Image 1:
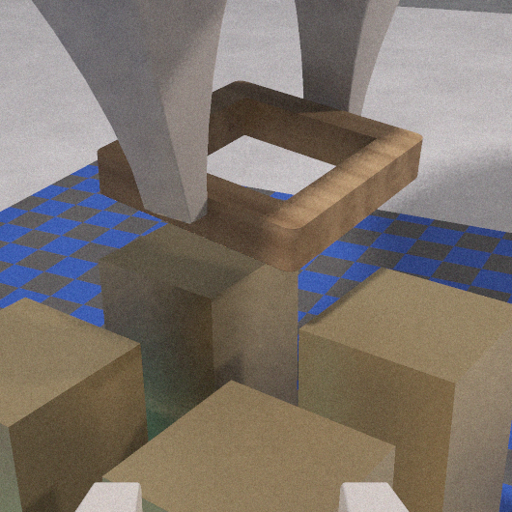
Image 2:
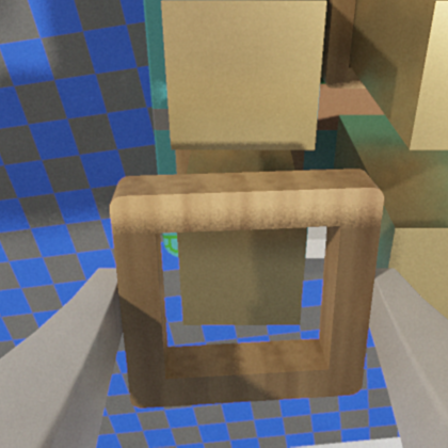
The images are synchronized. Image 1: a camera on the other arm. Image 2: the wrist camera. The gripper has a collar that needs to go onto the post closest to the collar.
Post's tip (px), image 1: [199, 251]
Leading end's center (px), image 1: [261, 184]
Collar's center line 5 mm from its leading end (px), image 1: [262, 155]
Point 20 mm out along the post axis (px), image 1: [194, 138]
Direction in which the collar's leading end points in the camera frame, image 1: [-0.01, 0.83, 0.56]
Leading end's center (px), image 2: [244, 278]
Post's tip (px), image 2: [241, 279]
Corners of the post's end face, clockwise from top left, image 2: [176, 228], [307, 228], [300, 325], [182, 325]
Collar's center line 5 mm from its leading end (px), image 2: [247, 298]
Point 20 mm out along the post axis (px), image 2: [243, 364]
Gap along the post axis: 15.1 mm
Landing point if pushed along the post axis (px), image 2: [243, 223]
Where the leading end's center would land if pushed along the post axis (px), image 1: [262, 271]
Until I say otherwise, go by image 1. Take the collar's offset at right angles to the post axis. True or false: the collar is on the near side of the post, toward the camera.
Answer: True
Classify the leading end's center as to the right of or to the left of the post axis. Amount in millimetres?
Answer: Right, 10.3 mm
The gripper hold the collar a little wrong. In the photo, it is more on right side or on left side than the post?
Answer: Right side
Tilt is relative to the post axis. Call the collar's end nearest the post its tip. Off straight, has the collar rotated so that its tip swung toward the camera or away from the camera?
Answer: Away from the camera
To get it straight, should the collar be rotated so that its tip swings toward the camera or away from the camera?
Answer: Toward the camera
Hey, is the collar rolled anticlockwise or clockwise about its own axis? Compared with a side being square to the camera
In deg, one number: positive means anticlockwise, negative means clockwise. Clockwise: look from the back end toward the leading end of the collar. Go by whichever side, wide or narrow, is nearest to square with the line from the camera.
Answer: -35
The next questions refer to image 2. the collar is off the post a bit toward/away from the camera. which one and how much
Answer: toward, 13.2 mm
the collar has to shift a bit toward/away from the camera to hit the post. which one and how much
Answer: away, 13.2 mm
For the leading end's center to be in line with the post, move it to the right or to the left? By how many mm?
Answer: Left, 0.4 mm
